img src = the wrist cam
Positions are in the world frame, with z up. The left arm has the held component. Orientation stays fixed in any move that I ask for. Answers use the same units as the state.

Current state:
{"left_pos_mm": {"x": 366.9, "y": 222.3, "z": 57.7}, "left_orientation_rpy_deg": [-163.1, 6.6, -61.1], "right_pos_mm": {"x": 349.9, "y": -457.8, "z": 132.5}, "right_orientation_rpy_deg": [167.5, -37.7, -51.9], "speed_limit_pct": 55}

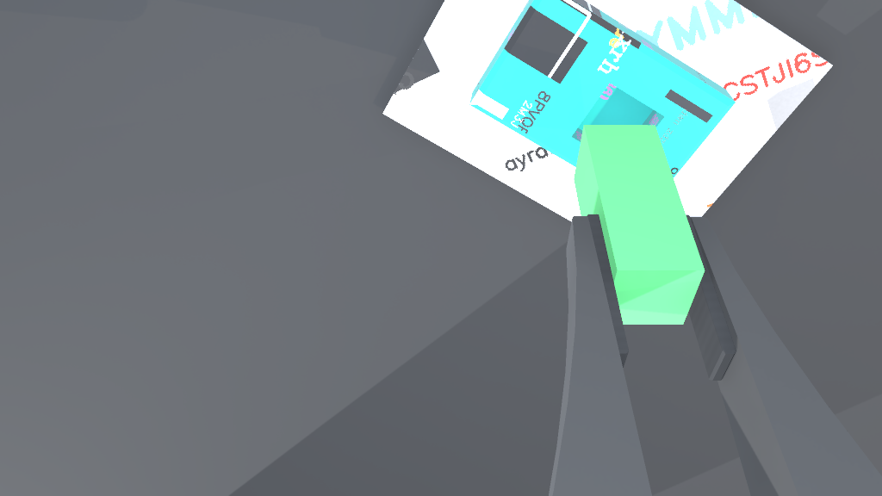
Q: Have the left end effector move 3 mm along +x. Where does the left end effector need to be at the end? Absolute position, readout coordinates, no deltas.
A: {"x": 369.9, "y": 222.3, "z": 57.7}
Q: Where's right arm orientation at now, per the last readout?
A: [167.5, -37.7, -51.9]
